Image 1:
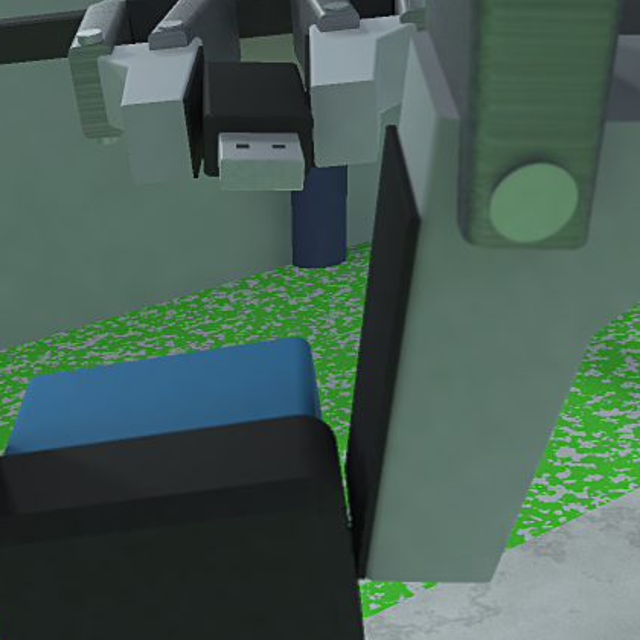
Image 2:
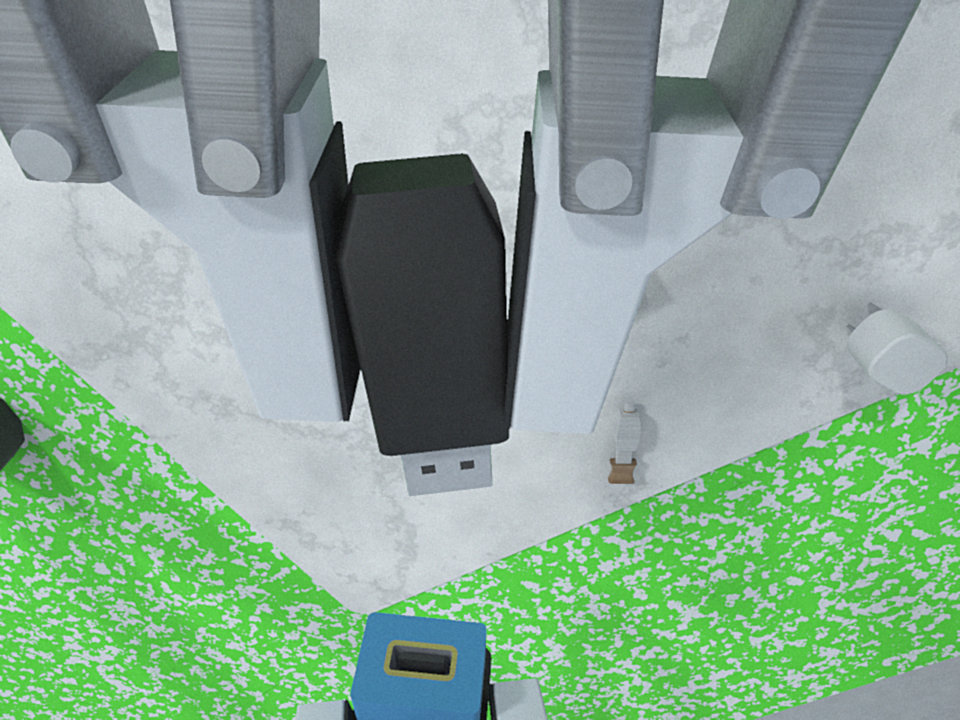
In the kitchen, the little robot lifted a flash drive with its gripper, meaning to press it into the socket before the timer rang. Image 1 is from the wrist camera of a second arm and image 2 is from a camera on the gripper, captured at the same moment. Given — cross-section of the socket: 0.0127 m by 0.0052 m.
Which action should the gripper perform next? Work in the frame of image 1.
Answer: Swing the flash drive's rear end 3° right, pivoting on its tip. Roll it 12° clockwise, as seen from its rear end. Shift the flash drive 6.9 mm left and 2.2 mm away from the camera. Then push it straight in.

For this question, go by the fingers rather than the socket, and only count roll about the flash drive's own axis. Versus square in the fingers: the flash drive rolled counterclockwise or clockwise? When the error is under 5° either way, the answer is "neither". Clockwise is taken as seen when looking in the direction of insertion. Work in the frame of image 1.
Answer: counterclockwise

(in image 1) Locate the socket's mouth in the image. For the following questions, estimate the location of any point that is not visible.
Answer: (185, 440)

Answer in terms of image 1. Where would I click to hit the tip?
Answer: (262, 175)

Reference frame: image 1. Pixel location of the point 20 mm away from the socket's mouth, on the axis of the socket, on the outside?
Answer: (197, 335)

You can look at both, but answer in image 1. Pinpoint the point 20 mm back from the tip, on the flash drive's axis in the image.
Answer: (255, 130)

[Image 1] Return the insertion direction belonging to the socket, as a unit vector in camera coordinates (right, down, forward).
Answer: [-0.03, 0.60, -0.80]

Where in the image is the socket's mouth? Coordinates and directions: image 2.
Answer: (420, 660)

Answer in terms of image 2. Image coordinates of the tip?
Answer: (449, 479)

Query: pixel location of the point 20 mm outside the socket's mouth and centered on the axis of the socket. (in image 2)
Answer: (416, 614)

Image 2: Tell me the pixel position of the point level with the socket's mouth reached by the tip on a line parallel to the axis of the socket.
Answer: (454, 665)

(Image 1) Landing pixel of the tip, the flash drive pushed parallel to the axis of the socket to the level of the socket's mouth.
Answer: (259, 426)
